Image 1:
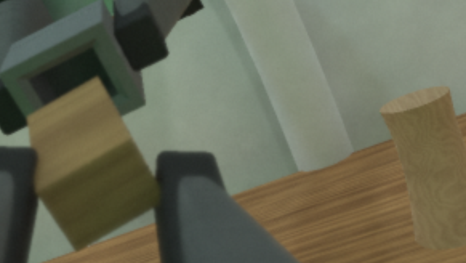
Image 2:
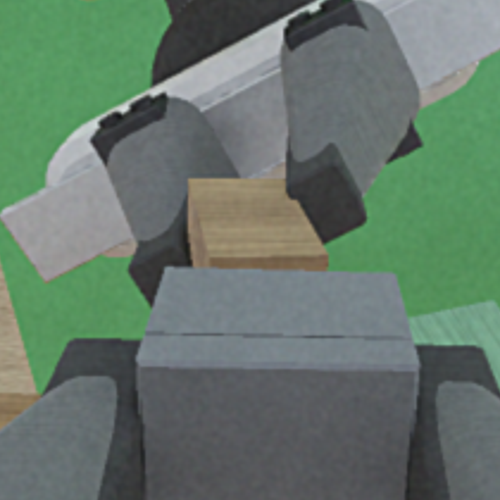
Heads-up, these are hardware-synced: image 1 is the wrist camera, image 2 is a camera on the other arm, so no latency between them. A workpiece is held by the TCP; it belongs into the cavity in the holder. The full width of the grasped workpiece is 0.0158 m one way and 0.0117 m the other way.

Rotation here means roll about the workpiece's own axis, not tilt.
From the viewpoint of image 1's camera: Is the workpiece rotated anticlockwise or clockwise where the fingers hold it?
Anticlockwise
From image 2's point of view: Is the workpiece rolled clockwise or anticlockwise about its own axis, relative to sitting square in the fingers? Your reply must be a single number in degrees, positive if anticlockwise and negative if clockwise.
-31
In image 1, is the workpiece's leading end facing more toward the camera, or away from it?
Away
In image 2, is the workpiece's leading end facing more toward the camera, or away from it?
Toward
